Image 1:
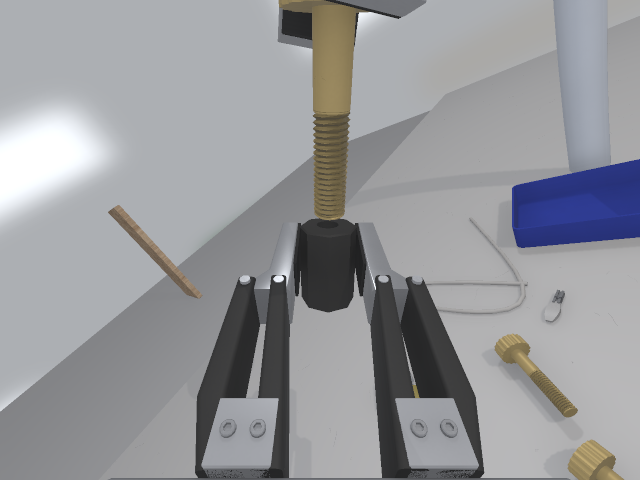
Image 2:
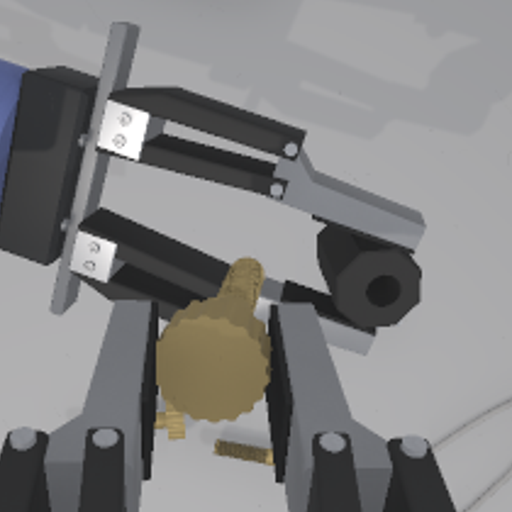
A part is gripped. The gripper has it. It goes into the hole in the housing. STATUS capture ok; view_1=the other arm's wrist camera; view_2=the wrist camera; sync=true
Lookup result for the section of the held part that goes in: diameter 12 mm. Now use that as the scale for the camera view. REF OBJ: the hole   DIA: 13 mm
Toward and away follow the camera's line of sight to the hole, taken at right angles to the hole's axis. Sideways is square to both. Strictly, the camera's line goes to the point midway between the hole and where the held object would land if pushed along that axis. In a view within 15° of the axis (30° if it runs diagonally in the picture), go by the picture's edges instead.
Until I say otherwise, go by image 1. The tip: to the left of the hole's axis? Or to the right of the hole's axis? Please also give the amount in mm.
0.7 mm right

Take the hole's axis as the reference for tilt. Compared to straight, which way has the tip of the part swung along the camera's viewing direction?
Away from the camera

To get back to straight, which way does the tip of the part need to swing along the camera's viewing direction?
Toward the camera

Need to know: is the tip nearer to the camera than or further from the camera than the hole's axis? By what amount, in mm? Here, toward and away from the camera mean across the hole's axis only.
55.3 mm nearer

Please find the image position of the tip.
[329, 213]

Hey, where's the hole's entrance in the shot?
[327, 224]

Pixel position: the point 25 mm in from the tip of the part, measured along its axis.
[330, 146]

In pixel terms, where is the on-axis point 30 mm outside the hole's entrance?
[328, 173]

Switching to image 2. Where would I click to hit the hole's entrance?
[383, 291]

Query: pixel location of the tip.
[247, 273]

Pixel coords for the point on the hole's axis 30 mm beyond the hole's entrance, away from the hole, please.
[404, 326]

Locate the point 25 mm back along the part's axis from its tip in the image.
[237, 300]

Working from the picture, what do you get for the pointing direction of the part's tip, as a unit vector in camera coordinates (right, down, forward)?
[0.19, -0.41, 0.89]

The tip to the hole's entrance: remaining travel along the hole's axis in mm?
24.0 mm

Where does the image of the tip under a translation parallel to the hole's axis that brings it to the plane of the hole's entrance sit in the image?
[243, 248]

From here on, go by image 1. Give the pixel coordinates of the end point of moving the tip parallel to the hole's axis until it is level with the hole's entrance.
[328, 268]
